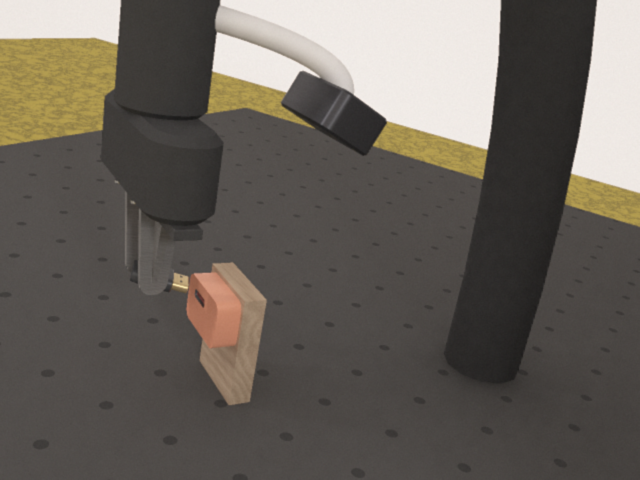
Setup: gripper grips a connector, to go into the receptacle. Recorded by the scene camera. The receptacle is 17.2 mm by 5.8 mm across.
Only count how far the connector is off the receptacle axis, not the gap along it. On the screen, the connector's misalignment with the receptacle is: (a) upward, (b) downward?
(a) upward

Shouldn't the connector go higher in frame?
No

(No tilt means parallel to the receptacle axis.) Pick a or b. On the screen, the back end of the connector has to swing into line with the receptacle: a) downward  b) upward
a

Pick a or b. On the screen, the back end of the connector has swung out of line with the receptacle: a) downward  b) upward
b

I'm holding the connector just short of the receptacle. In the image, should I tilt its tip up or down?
Up

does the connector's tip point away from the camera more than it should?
no

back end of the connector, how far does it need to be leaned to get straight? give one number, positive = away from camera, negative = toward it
-12°
